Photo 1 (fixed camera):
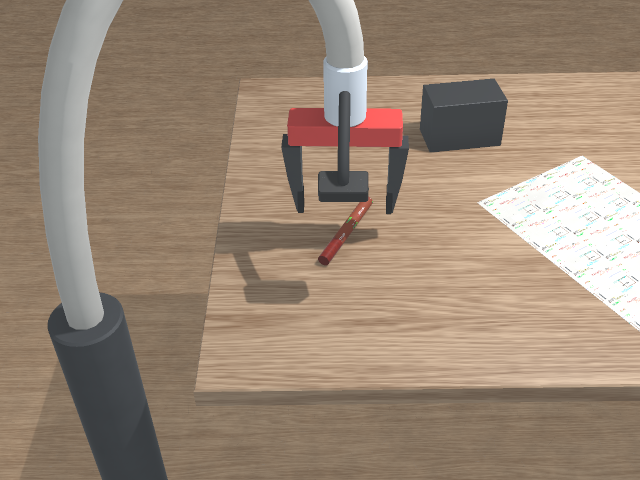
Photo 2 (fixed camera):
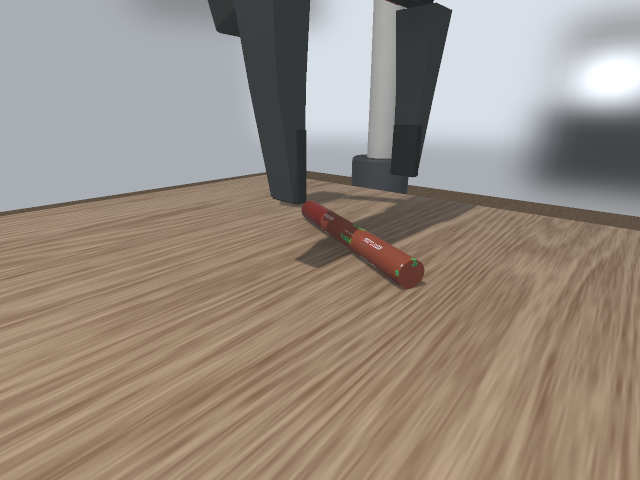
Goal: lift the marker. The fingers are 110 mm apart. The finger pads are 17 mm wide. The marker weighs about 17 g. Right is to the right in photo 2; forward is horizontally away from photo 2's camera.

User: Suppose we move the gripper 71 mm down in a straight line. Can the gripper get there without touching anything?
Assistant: No
